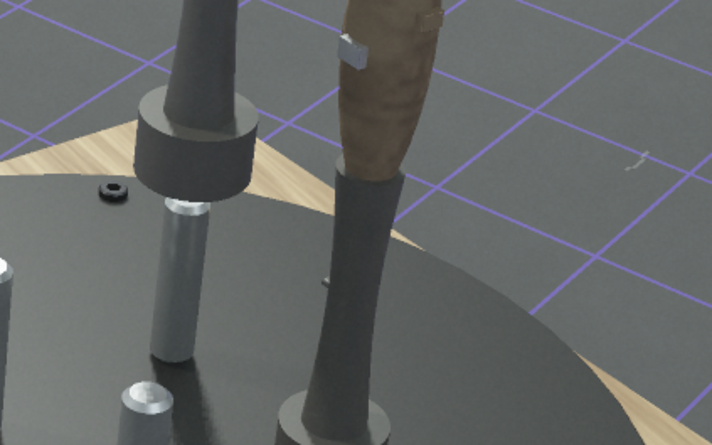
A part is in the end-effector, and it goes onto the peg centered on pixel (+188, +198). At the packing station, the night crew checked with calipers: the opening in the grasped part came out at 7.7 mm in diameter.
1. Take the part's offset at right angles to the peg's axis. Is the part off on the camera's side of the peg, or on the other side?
the camera's side

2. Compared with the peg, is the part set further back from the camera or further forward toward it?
Further forward

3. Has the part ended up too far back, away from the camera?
No
